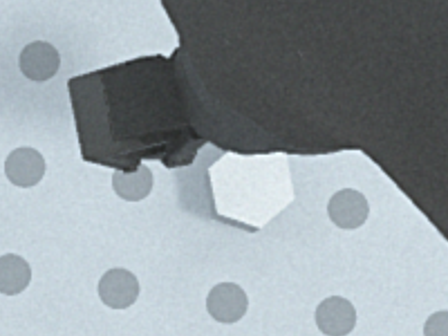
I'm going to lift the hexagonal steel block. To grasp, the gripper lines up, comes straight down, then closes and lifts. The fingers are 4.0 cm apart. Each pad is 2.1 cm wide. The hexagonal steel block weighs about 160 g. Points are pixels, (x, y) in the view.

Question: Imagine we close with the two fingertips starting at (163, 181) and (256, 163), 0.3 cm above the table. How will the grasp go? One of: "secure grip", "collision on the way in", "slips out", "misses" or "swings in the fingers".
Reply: collision on the way in
